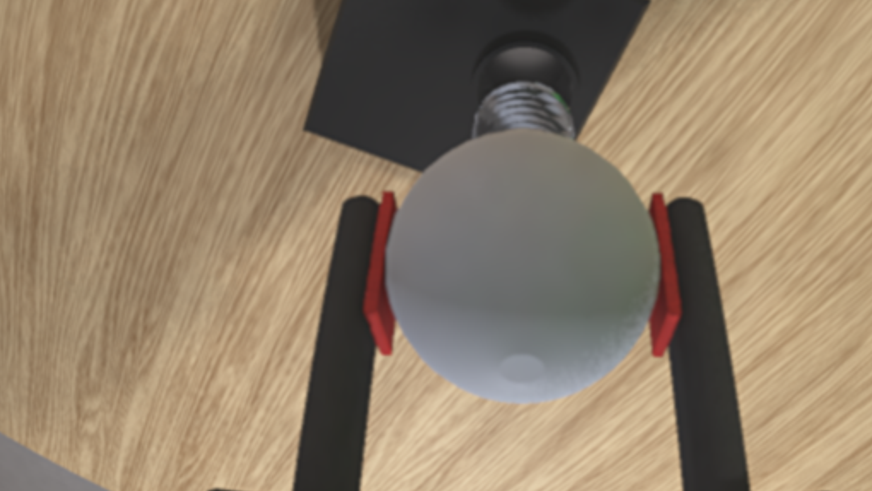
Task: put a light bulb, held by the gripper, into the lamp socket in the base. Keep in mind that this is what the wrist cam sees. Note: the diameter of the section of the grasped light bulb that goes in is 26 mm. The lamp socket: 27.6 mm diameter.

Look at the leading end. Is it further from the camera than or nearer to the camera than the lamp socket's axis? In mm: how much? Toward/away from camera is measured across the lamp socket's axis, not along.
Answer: 0.0 mm
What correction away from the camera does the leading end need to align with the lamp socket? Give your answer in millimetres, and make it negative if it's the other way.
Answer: 0.0
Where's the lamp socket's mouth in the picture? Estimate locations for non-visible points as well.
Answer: (524, 92)
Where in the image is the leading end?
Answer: (523, 123)
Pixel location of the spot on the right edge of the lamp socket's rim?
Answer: (572, 92)
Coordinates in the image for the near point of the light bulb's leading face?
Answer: (523, 82)
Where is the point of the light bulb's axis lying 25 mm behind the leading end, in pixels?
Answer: (523, 175)
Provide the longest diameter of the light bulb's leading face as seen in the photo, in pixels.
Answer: 89
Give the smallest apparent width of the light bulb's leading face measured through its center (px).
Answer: 78
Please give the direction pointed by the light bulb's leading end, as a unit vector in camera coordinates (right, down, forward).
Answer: [0.00, -0.53, 0.85]
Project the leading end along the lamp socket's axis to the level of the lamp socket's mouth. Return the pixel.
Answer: (523, 92)
